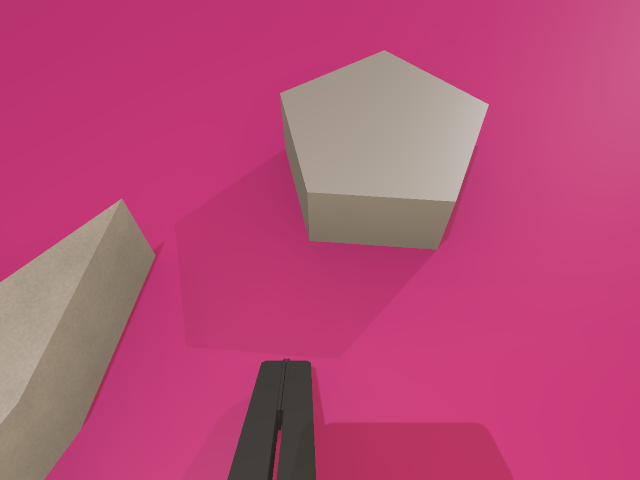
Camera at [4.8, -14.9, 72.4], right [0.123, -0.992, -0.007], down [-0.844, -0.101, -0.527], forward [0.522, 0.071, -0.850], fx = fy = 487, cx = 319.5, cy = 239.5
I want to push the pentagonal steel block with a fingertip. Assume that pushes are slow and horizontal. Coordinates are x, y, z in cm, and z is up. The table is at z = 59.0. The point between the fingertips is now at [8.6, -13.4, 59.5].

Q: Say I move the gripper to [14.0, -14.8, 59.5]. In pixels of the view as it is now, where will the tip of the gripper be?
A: [356, 211]

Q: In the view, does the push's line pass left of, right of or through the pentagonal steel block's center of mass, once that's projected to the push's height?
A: Through it

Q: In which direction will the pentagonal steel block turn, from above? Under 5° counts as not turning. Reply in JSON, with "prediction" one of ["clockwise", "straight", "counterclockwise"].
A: {"prediction": "straight"}
